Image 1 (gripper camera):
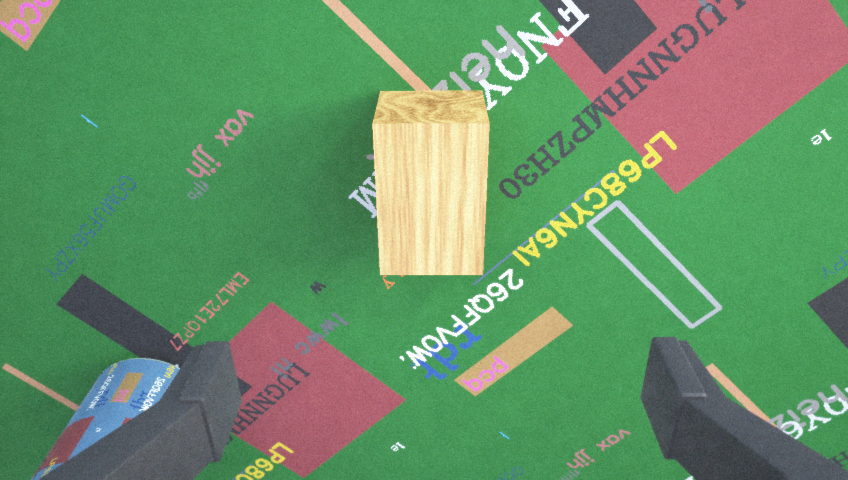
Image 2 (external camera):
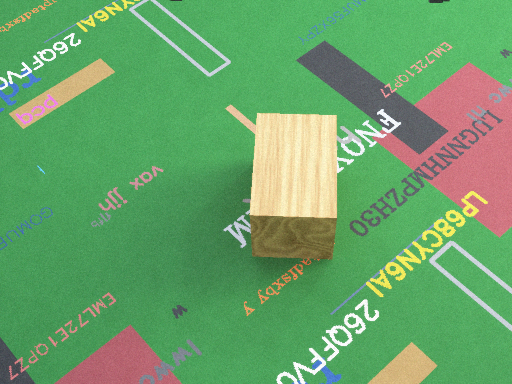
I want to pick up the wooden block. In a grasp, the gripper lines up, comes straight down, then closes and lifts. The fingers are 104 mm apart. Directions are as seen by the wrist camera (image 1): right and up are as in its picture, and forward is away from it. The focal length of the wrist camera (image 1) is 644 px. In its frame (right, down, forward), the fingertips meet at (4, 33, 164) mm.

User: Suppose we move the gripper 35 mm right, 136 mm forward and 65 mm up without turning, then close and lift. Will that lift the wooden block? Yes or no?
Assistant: No

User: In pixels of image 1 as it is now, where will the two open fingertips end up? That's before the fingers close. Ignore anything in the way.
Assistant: (395, 173) and (619, 170)
